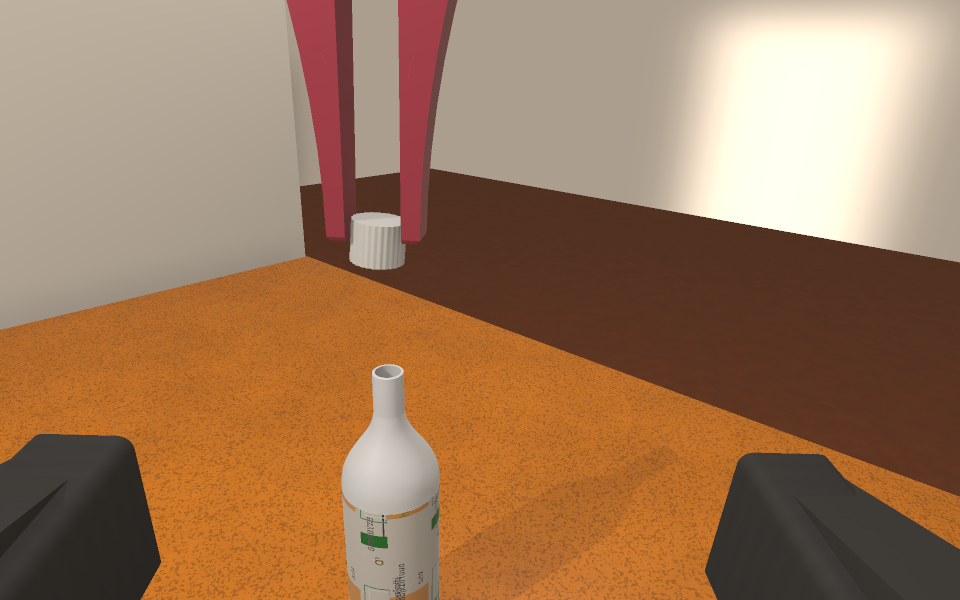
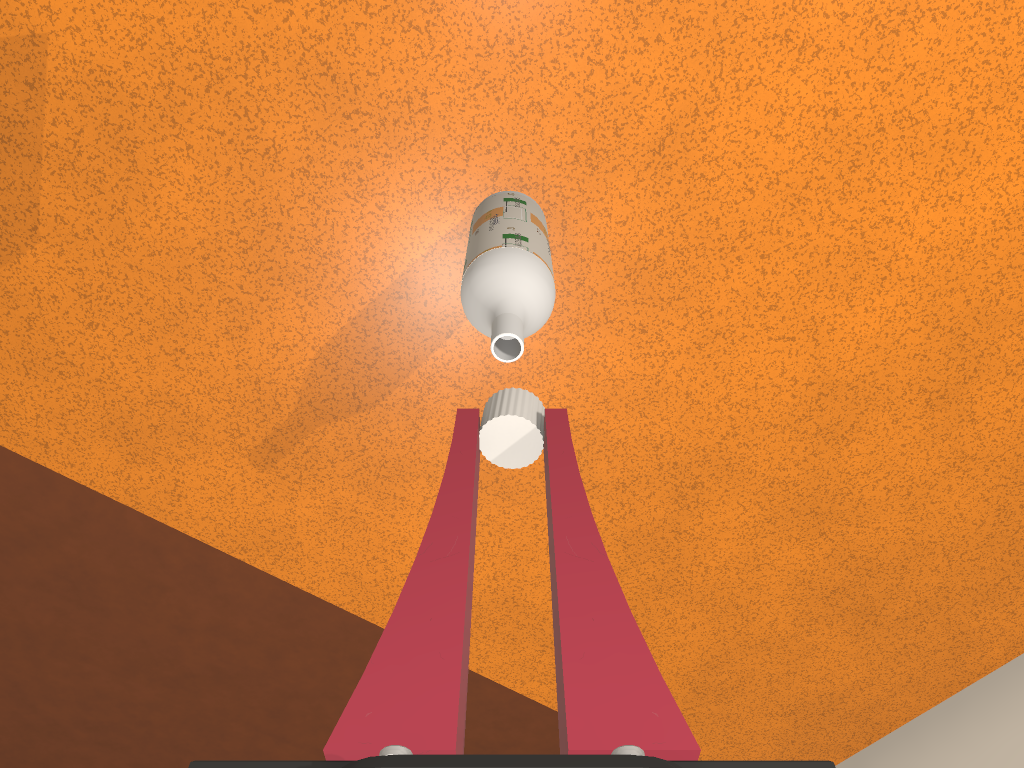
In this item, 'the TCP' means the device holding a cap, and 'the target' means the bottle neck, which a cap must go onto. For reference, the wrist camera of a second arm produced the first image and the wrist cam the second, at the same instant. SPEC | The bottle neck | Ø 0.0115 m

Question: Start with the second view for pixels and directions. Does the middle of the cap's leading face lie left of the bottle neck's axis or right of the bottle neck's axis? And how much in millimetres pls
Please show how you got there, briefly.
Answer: Leading end at (514, 414), bottle neck at (507, 348)
Gap along the axis ≈ 41.8 mm
Pushed straight on, it lands at (514, 347)
Its miss has a component of 7.0 px right
Scale that way ≈ 2.93 px/mm
Offset = 7.0 / 2.93 = 2.4 mm
So: Right, 2.4 mm
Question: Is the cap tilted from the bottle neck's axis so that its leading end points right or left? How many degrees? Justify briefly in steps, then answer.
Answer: Leading end at (514, 414)
10 mm back along its center line: (511, 433)
If it were straight, that would be at (514, 434)
The difference has a component of 3.0 px left
At about 3.6 px/mm, that's 3.0 / 3.6 = 0.8 mm
Its tail end leans asin(0.8 / 10) = 5° that way, so its leading end points right
So: Right, 5°
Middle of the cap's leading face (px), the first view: (377, 260)
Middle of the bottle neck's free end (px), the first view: (387, 371)
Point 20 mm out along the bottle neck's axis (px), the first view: (386, 320)
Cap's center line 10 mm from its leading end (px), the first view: (378, 231)
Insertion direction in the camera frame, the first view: [-0.03, 0.93, 0.37]
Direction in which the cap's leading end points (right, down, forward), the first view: [-0.11, 0.92, 0.37]
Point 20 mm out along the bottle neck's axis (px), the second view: (507, 377)
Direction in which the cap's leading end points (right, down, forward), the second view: [0.08, -0.51, 0.86]
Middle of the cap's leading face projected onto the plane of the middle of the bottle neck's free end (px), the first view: (381, 371)
